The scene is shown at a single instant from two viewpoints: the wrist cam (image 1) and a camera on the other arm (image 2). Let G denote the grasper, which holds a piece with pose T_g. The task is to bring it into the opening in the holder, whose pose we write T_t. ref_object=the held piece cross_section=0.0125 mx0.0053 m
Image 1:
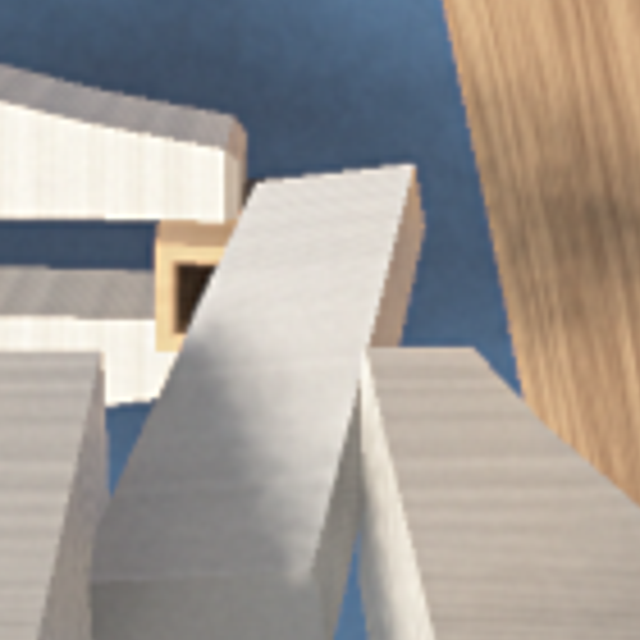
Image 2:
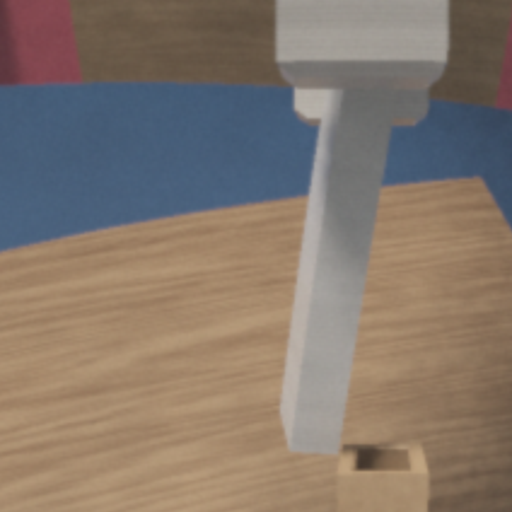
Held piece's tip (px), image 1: (340, 204)
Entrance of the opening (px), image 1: (256, 300)
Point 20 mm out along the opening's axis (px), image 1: (260, 387)
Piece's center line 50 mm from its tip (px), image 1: (212, 584)
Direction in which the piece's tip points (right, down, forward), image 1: [0.16, -0.48, 0.86]
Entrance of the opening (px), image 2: (382, 457)
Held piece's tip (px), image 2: (307, 431)
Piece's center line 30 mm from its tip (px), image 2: (346, 169)
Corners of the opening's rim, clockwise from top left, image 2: (356, 446), (407, 446), (411, 470), (353, 470)
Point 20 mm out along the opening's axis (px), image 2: (381, 270)
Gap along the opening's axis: 2 mm
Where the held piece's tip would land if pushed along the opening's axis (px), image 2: (307, 447)
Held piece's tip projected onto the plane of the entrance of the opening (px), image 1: (338, 198)

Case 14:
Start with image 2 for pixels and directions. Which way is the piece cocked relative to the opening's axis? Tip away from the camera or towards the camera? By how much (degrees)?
Away, 12 degrees

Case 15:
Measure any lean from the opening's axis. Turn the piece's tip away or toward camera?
toward

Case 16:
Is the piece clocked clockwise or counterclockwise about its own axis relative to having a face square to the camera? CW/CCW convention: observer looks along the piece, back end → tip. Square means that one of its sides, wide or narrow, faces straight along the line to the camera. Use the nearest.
Counterclockwise

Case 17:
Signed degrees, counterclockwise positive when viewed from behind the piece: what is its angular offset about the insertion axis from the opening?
+12

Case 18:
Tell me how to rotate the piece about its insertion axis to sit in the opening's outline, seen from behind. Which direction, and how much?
Clockwise, 12 degrees

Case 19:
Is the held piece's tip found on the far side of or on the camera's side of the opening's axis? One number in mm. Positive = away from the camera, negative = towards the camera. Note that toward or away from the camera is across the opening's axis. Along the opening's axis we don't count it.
7

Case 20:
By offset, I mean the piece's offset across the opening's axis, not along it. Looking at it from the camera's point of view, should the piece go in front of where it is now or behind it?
front

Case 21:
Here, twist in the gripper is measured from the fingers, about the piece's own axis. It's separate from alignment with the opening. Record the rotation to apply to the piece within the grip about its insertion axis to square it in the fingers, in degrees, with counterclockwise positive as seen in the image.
-12°

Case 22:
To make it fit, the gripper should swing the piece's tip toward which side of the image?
Right

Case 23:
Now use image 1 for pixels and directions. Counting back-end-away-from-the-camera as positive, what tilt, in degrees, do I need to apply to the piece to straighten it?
-8 degrees

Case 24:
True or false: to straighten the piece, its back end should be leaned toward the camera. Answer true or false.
true

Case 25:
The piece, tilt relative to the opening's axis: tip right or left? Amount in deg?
Right, 12 degrees

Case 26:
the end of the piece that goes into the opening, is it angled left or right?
right
